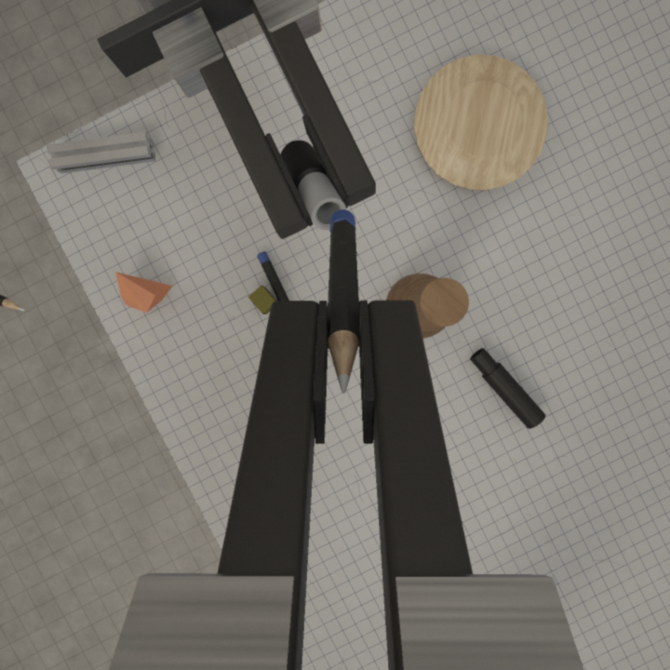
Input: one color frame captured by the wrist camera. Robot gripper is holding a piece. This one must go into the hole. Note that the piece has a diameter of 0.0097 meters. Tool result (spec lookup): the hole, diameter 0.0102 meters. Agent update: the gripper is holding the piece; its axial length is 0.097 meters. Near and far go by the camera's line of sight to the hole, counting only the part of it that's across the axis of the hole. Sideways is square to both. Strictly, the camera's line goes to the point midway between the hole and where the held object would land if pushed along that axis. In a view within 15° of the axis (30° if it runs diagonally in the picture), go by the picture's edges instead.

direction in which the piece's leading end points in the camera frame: [0.01, -0.60, 0.80]
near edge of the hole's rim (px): (323, 205)
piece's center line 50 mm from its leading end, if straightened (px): (389, 299)
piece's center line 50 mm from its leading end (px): (343, 287)
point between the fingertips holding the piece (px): (343, 321)

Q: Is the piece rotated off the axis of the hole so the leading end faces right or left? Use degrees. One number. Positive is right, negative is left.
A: 12

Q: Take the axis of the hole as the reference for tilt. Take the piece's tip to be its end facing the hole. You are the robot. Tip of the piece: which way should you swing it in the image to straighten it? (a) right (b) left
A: b

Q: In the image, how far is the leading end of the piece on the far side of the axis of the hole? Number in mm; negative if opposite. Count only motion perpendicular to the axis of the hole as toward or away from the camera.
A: -2.7
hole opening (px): (329, 214)
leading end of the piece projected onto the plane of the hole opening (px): (333, 205)

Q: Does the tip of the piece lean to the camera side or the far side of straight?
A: It leans to the far side, by 15°.

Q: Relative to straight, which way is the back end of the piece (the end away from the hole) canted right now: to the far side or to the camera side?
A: Camera side
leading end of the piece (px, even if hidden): (342, 220)
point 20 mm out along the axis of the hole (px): (344, 240)
